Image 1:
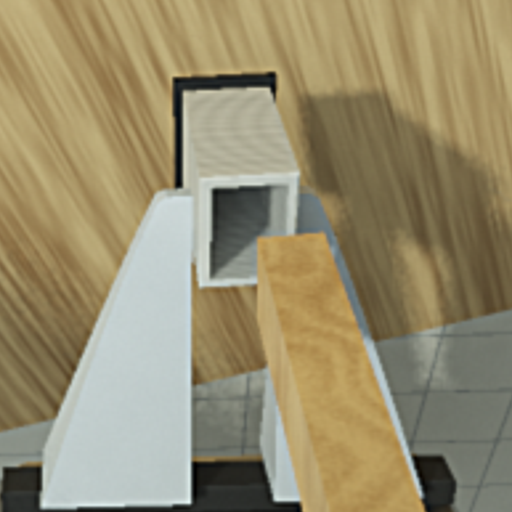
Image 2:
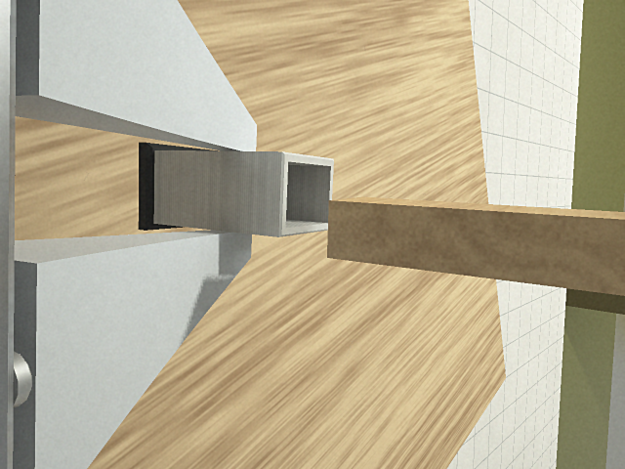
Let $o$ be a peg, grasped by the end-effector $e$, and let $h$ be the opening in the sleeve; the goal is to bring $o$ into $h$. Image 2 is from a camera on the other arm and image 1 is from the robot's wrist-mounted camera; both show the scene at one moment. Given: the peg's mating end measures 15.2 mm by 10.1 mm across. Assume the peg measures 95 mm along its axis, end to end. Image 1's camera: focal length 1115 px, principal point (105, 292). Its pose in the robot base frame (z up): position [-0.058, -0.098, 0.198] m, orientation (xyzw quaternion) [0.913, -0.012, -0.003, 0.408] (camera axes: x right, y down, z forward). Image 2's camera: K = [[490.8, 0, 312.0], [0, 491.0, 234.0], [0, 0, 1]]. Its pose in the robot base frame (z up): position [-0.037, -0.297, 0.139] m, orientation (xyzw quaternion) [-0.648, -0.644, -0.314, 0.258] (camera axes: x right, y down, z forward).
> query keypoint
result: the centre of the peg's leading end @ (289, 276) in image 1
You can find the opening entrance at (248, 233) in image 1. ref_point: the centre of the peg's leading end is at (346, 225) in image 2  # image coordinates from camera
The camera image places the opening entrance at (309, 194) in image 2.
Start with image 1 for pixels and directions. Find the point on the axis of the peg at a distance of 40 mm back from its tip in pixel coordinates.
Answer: (342, 455)
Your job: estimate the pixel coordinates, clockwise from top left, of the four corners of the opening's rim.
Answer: (210, 187), (289, 183), (283, 276), (209, 279)
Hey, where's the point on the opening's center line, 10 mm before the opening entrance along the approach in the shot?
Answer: (257, 267)
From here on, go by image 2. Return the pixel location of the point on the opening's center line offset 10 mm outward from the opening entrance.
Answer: (355, 197)
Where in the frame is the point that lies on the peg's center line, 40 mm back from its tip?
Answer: (591, 247)
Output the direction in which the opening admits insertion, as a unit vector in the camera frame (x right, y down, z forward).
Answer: [-0.87, -0.09, 0.48]
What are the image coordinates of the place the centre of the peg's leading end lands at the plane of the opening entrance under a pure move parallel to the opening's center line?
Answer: (302, 221)
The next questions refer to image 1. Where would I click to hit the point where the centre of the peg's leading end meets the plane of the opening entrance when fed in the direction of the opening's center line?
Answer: (280, 244)
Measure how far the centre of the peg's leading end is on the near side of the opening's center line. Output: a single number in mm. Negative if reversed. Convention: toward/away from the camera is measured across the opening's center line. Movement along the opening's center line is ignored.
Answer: -4
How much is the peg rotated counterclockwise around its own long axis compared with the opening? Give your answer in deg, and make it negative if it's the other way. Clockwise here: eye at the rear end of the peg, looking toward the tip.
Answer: 1.9
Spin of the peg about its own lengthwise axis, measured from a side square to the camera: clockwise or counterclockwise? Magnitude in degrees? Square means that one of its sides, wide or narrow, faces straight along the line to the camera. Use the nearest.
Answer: clockwise, 14.3 degrees
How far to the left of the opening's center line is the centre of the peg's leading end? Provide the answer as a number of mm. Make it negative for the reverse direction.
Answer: -4
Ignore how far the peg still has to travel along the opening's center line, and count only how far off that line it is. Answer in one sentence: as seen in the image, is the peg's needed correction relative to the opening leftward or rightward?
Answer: Its needed correction is leftward.
